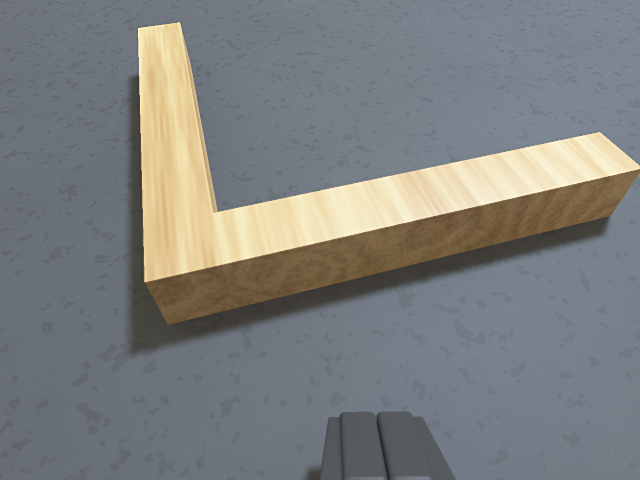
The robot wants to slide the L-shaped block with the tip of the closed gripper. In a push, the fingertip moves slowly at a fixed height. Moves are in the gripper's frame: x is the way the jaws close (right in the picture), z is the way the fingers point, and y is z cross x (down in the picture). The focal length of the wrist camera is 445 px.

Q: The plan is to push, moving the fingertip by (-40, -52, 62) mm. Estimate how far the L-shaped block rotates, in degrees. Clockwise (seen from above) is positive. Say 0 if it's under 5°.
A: 16
